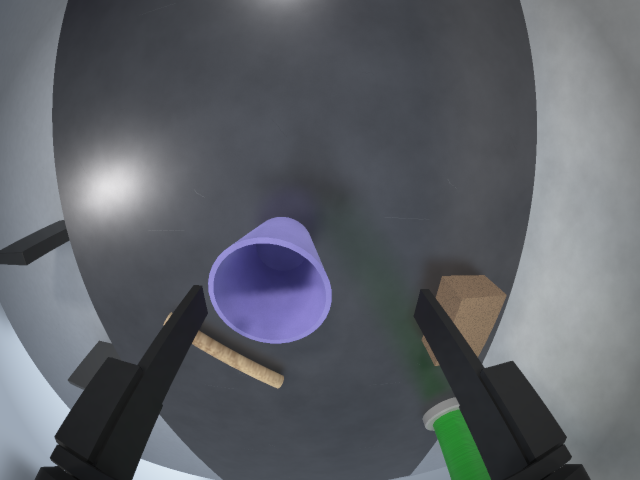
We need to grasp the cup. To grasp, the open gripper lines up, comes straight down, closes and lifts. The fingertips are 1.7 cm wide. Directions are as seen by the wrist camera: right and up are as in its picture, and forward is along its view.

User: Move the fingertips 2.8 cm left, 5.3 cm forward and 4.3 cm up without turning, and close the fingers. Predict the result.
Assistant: It slips out as the fingers close.
